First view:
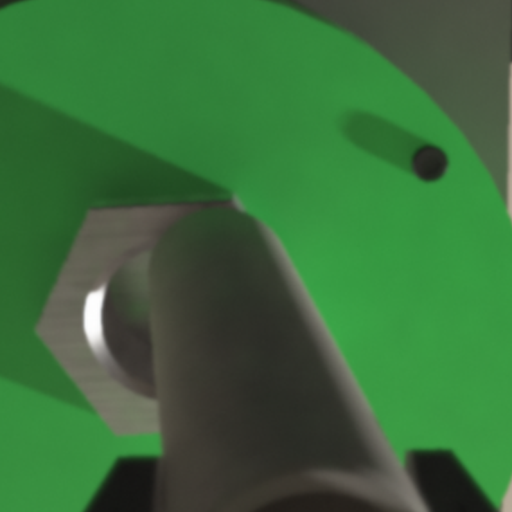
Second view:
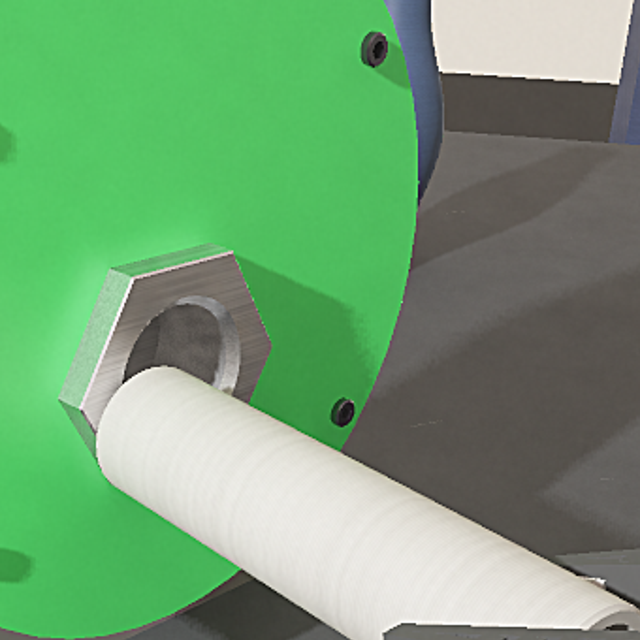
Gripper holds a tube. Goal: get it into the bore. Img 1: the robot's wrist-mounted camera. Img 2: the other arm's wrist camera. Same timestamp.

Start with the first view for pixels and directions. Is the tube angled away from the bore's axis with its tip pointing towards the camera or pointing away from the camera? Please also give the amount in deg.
1° away

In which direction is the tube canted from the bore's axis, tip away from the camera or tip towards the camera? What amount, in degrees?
1° away

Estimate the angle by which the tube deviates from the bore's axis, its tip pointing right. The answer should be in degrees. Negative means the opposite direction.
-6

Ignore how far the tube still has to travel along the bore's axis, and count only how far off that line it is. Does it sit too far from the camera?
No.

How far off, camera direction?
10.2 mm too close to the camera.
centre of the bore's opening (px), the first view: (171, 322)
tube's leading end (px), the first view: (218, 278)
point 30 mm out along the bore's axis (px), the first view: (159, 381)
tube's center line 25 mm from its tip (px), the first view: (231, 320)
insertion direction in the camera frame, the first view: [-0.02, -0.35, 0.94]
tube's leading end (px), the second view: (152, 430)
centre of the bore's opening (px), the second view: (182, 375)
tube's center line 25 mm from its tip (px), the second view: (233, 478)
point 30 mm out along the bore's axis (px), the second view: (295, 424)
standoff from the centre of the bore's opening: 1.5 mm
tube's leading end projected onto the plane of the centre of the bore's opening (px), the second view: (146, 428)
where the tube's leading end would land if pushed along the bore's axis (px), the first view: (218, 275)
